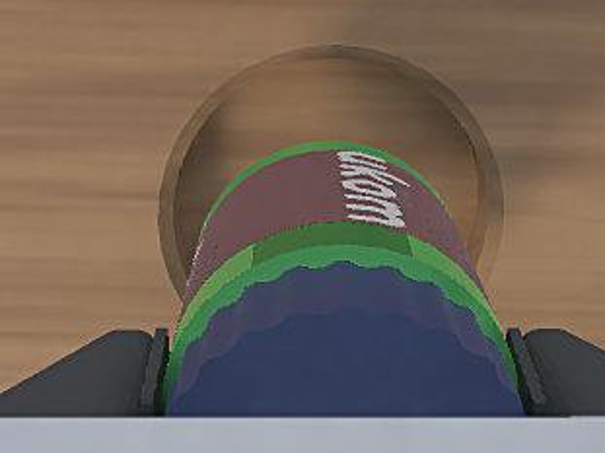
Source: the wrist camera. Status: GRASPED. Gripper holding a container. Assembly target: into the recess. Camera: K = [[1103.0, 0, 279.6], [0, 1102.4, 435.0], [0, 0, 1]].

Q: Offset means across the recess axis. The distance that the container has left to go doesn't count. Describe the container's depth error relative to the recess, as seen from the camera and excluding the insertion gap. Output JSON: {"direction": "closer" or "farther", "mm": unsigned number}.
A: {"direction": "farther", "mm": 3}
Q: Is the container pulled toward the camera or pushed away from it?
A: pushed
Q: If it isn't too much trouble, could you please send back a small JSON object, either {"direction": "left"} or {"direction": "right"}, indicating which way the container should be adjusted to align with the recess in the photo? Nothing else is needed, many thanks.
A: {"direction": "right"}
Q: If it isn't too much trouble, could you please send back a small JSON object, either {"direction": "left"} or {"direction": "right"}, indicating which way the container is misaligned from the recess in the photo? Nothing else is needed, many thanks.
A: {"direction": "left"}
